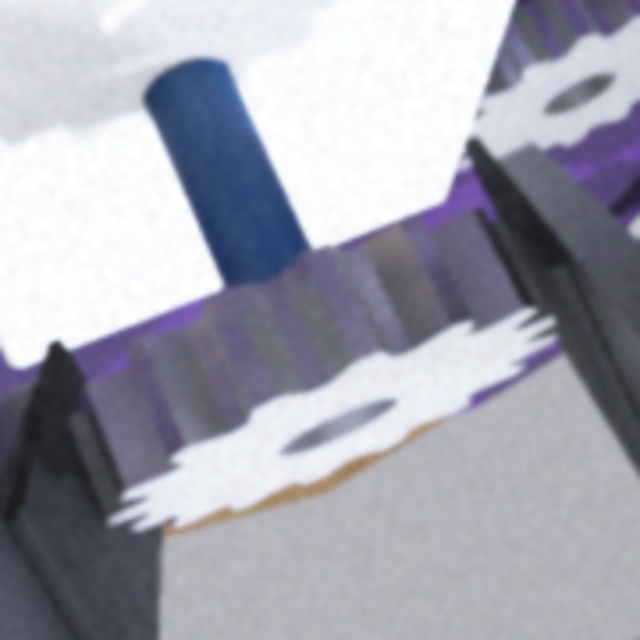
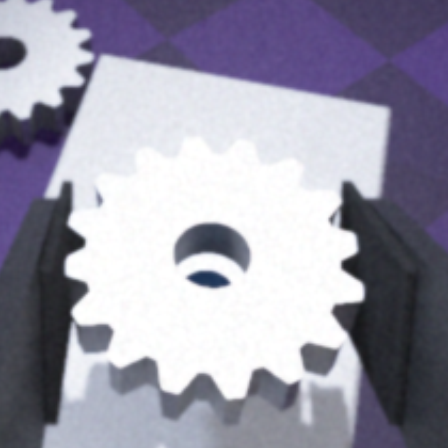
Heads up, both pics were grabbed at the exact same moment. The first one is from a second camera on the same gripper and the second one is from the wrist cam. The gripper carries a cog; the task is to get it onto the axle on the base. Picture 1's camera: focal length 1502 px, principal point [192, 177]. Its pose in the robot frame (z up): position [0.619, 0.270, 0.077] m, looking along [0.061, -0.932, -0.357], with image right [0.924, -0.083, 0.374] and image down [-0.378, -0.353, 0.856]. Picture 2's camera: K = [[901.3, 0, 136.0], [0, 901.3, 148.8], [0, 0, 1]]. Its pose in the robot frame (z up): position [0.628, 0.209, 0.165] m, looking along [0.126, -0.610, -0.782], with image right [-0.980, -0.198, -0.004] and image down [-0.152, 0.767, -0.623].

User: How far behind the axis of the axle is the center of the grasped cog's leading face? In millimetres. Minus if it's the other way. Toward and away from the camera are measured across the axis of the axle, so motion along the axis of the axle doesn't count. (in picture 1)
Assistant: 0

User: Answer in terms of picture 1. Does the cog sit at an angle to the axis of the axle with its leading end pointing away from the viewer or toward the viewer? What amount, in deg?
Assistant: 0 deg

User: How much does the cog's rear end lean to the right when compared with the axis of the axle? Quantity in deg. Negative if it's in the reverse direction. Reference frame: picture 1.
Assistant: 1

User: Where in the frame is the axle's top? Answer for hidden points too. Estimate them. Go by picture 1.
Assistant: [291, 319]

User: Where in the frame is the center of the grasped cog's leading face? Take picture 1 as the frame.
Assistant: [293, 331]

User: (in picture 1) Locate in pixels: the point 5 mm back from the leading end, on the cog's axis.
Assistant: [316, 381]

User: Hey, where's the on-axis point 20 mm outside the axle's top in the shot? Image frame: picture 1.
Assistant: [384, 528]

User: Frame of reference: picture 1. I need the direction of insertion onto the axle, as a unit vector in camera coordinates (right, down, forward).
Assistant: [-0.37, -0.86, 0.36]

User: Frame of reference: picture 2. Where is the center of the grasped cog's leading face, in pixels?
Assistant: [208, 287]

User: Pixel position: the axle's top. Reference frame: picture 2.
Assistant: [207, 291]

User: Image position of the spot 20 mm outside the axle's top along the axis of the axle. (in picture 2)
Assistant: [215, 218]

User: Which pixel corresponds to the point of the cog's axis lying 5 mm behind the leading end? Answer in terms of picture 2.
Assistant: [210, 270]

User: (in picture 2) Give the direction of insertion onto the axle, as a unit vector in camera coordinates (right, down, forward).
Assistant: [0.00, 0.62, 0.78]

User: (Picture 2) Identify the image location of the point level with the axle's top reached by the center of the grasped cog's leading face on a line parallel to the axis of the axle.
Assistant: [208, 291]

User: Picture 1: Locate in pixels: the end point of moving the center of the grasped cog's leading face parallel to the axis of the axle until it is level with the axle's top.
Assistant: [289, 320]
